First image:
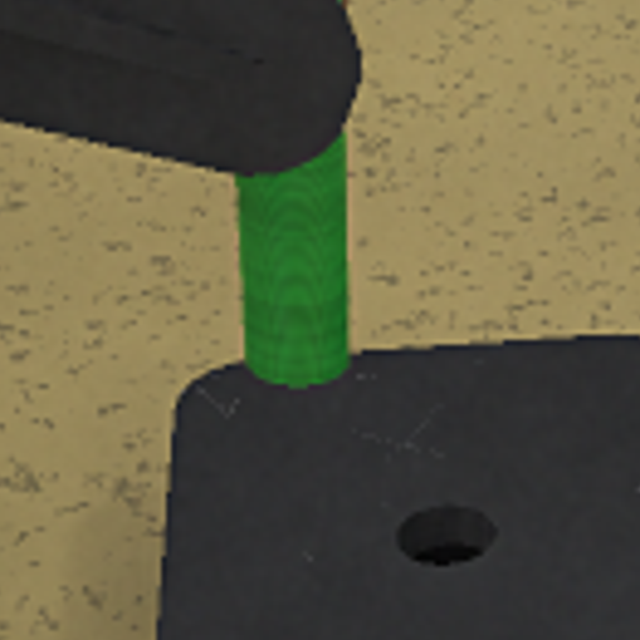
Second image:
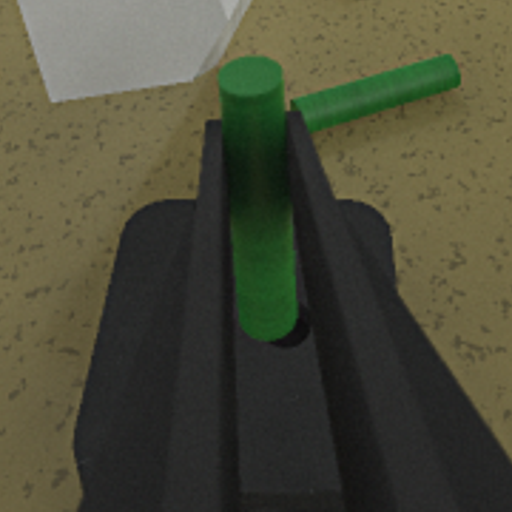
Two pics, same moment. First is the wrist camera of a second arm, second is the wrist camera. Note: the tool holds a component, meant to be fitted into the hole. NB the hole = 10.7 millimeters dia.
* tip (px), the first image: (297, 358)
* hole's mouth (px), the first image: (445, 534)
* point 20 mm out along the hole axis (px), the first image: (430, 375)
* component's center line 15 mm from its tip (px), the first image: (292, 222)
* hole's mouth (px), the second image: (285, 322)
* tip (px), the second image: (268, 313)
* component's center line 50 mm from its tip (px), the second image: (250, 79)
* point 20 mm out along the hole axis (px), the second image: (283, 255)
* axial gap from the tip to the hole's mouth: 21.6 mm
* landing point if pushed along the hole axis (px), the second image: (272, 389)
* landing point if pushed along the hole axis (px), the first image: (322, 532)
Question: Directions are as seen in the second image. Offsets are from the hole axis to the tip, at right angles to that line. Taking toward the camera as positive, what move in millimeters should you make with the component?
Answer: -12.9 mm
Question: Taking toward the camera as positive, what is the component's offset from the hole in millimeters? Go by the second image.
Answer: 12.9 mm
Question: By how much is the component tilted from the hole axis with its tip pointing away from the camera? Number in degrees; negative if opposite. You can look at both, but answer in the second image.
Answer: -5
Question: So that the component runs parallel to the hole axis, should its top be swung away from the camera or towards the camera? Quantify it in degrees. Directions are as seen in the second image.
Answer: towards, 5 degrees
